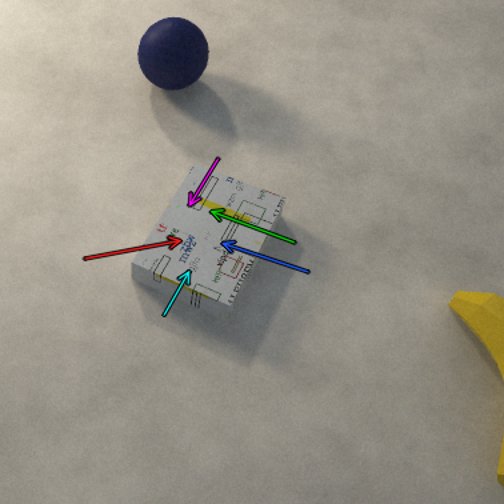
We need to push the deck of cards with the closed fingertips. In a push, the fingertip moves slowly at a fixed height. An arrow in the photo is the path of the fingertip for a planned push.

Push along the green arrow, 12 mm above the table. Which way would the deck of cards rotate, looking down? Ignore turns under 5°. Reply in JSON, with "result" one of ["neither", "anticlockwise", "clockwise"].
{"result": "anticlockwise"}

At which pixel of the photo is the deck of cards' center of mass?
(209, 237)

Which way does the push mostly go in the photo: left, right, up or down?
left

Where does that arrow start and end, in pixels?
From (294, 242) to (211, 211)
